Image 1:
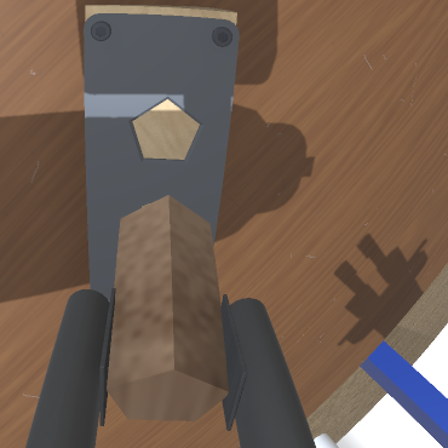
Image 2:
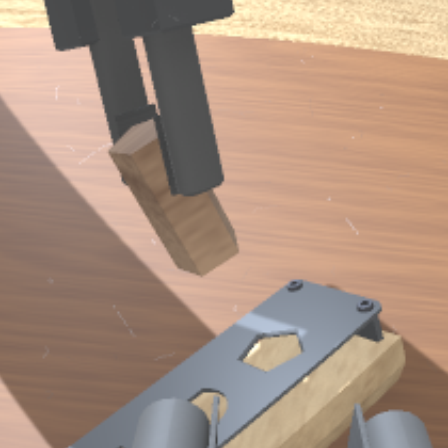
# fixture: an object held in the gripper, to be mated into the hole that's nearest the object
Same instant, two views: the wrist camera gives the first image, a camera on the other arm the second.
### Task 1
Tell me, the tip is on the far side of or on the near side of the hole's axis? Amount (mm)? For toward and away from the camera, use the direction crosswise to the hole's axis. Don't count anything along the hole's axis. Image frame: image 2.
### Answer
near side, 4 mm
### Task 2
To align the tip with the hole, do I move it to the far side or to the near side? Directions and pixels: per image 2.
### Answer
far side
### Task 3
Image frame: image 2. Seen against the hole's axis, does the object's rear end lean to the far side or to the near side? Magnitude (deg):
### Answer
near side, 5°
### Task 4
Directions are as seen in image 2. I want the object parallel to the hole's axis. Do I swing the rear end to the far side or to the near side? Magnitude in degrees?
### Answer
far side, 5°
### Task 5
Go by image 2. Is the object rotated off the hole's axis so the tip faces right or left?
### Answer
right
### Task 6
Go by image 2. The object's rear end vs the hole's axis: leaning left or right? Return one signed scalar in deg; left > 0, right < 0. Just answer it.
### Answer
8
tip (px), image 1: [164, 231]
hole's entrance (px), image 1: [165, 134]
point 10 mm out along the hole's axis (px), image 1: [166, 144]
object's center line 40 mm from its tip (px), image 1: [166, 372]
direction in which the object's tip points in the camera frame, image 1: [0.03, -0.67, 0.75]
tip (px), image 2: [210, 253]
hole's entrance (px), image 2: [272, 348]
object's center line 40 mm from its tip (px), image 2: [152, 151]
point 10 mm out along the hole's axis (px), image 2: [264, 326]
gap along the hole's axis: 45 mm
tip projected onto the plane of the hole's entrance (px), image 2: [250, 363]
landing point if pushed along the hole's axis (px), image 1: [161, 161]
